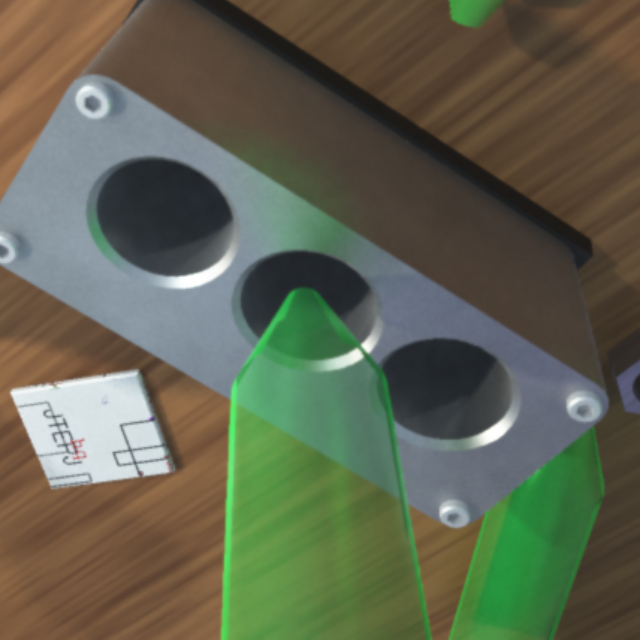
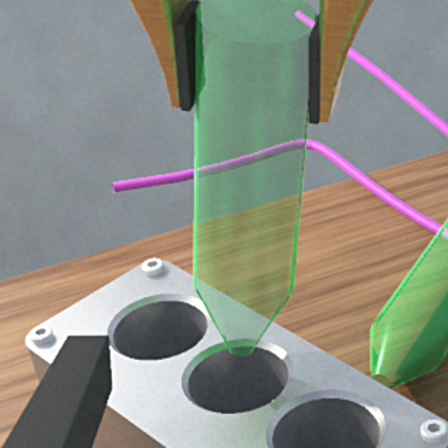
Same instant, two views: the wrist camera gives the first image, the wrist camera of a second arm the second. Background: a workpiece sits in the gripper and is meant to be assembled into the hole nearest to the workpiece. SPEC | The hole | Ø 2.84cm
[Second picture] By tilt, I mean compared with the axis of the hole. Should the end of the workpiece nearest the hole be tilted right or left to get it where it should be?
right

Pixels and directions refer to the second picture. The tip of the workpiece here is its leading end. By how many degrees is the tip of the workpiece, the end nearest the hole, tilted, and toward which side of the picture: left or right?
9° to the left

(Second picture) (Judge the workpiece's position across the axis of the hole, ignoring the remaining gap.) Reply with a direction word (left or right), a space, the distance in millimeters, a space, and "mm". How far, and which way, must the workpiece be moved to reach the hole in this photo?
left 2.2 mm

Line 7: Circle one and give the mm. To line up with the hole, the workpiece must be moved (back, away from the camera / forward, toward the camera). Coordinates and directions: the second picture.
Forward, toward the camera, 6.1 mm

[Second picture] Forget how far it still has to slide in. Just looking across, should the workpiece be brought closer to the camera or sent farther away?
closer

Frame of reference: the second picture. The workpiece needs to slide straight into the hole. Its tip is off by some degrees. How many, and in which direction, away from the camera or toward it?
4 degrees, away from the camera.

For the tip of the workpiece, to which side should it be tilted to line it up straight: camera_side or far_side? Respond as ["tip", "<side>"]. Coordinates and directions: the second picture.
["tip", "camera_side"]
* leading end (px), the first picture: (303, 301)
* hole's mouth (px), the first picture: (307, 312)
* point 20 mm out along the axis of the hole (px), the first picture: (292, 387)
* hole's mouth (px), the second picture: (237, 374)
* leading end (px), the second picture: (240, 348)
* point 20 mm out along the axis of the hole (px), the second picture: (227, 318)
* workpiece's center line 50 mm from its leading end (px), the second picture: (247, 202)
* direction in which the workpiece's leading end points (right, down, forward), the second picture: [-0.07, 0.74, 0.67]
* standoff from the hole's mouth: 4.2 mm
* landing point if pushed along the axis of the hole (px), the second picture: (242, 359)
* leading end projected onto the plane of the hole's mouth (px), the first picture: (306, 287)
